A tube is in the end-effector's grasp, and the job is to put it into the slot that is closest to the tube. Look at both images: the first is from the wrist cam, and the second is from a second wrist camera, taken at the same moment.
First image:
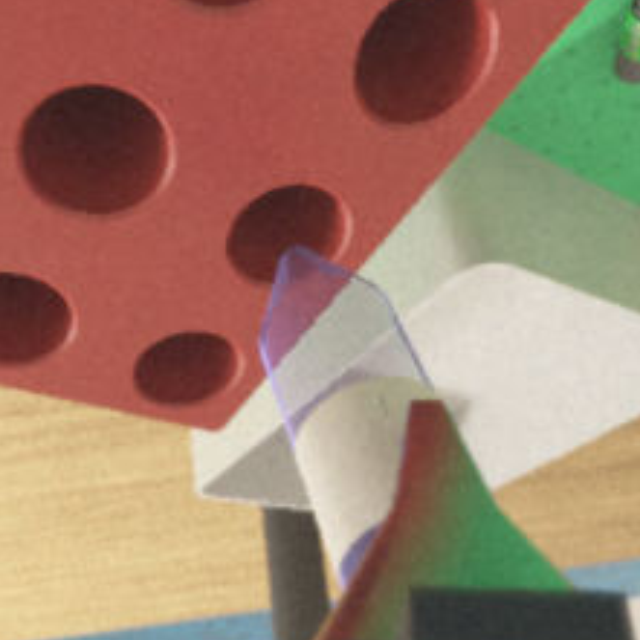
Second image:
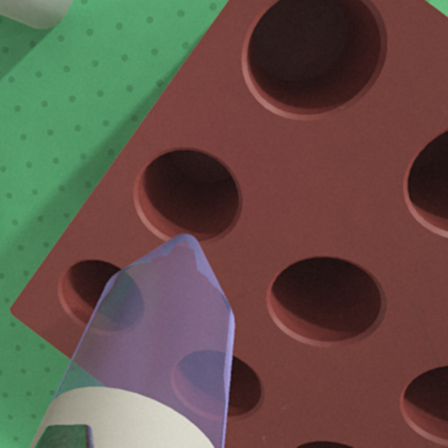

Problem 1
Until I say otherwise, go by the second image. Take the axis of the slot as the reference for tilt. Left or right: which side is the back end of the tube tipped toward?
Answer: Right

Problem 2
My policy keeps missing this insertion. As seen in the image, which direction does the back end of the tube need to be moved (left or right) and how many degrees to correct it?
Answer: Left, 2 degrees

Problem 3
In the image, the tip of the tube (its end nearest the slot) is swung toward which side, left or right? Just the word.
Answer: left

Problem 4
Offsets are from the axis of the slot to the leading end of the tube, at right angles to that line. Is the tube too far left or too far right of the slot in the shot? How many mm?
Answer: Right, 3.8 mm

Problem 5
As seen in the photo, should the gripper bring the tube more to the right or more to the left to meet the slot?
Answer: It should bring it more to the left.

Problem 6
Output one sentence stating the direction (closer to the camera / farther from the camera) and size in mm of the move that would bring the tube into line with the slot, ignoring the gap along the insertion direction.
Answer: Move it 5.1 mm closer to the camera.

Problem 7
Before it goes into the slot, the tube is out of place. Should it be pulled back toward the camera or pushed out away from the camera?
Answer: Pulled back

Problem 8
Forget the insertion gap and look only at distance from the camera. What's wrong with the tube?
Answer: Too far from the camera.

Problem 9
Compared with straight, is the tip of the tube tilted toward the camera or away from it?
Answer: The tip is tilted 5° toward the camera.

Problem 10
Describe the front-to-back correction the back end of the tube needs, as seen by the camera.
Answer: Leaning toward the camera

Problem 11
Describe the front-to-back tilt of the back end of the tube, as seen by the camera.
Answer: Leaning away from the camera
